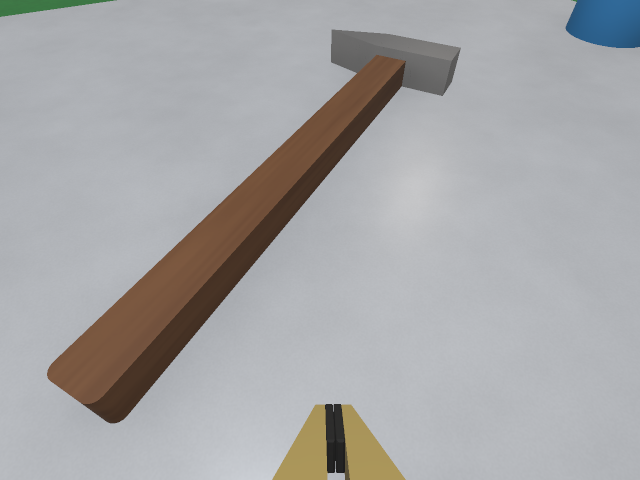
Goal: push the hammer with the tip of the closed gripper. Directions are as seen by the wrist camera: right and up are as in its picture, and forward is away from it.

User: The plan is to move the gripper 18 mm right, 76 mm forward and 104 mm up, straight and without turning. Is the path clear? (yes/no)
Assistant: yes
